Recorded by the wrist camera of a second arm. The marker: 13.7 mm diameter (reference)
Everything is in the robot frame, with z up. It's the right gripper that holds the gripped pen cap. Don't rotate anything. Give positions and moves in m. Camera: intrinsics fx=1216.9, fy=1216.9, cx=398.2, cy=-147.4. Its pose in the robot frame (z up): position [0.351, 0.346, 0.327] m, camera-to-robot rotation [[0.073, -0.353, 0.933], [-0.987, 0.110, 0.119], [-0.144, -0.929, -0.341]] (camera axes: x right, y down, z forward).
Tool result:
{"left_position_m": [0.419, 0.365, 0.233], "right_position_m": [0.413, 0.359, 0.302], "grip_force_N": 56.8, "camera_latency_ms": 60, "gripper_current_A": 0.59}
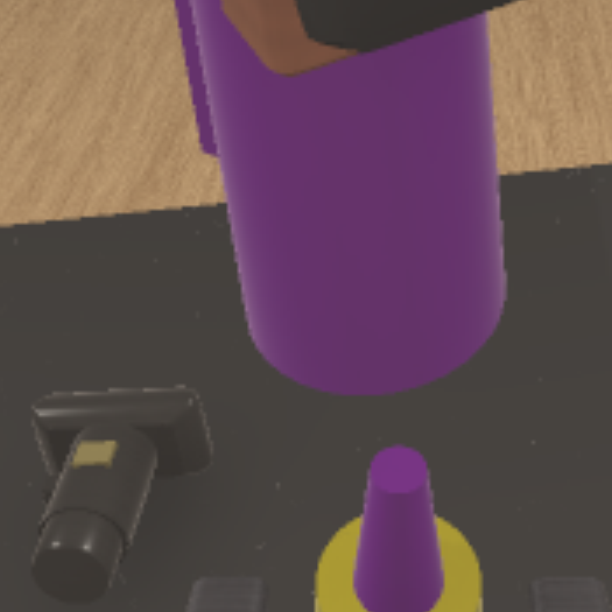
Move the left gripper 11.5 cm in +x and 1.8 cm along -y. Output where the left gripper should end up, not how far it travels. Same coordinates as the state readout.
[0.534, 0.347, 0.233]
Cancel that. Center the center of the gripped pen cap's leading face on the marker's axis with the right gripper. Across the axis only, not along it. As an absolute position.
[0.415, 0.358, 0.302]
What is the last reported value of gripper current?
0.59 A
